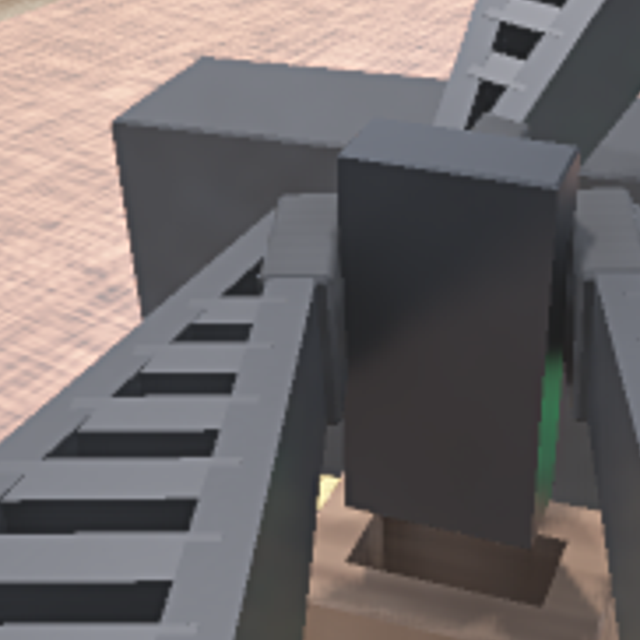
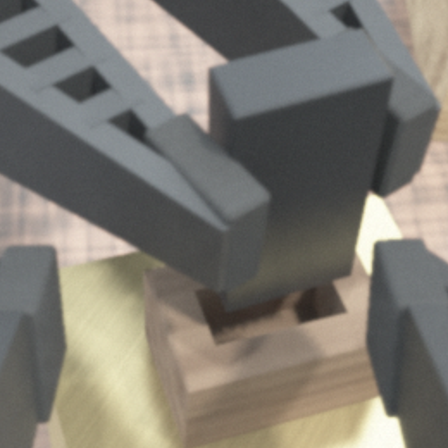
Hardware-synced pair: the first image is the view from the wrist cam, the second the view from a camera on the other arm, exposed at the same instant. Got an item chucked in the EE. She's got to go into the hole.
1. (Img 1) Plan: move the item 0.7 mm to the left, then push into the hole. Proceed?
No. That move goes the wrong way. Swing the item's upper end 2° to the left, pivoting on its tip. Move the item 0.7 mm to the right. Then slide it straight in.

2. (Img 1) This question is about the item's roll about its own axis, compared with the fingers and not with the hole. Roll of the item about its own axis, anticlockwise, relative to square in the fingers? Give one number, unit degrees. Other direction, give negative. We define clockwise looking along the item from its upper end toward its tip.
-18
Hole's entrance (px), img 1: (457, 551)
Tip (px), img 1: (448, 503)
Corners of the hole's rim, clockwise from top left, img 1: (381, 501), (568, 540), (542, 607), (344, 562)
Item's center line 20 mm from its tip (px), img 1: (455, 308)
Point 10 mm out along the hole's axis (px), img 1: (455, 462)
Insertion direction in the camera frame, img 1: [0.03, 0.86, 0.50]
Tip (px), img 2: (278, 272)
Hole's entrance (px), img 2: (270, 301)
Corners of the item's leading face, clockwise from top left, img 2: (206, 267), (327, 233), (350, 277), (226, 314)
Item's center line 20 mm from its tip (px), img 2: (290, 165)
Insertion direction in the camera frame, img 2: [-0.03, 0.55, 0.83]
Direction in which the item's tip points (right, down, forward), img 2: [0.01, 0.54, 0.84]
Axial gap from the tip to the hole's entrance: 5.6 mm
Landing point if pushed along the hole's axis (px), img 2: (273, 298)
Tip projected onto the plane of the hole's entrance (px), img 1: (449, 552)
